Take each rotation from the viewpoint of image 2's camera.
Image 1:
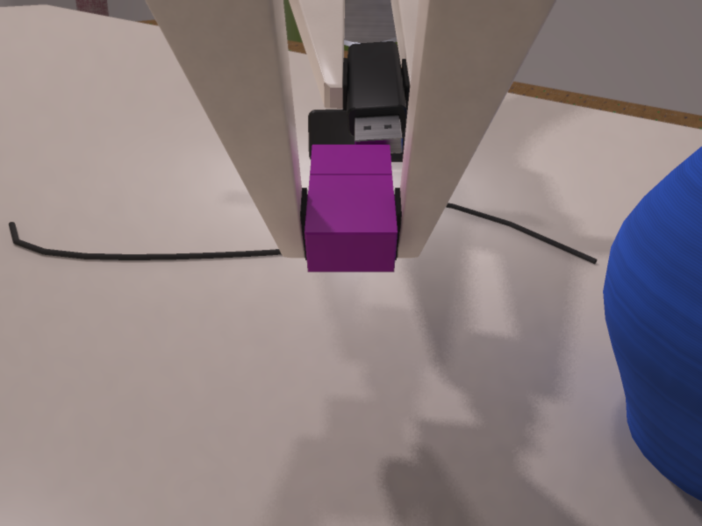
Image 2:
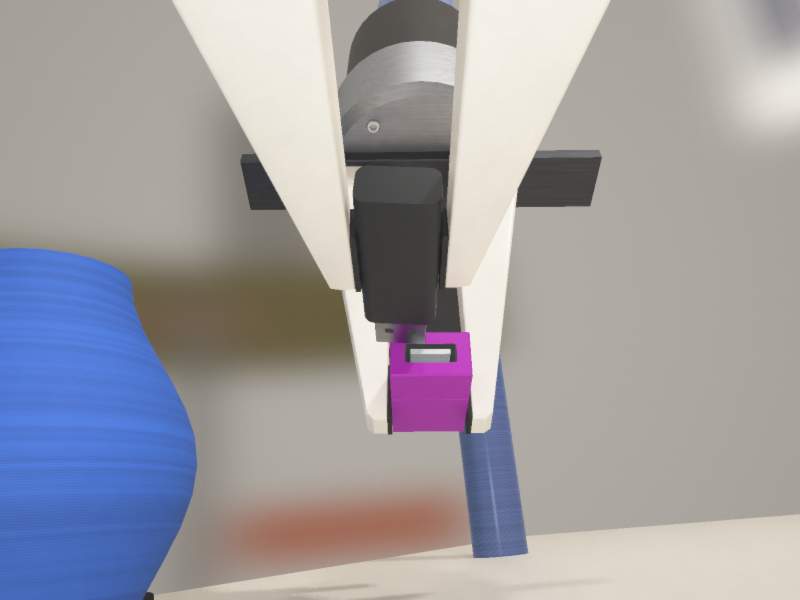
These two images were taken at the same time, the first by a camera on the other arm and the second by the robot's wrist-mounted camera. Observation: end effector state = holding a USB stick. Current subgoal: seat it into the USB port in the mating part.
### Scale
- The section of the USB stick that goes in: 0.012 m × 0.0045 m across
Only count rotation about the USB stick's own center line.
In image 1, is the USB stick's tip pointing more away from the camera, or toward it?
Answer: toward

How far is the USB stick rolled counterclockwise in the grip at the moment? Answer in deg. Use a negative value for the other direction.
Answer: -5
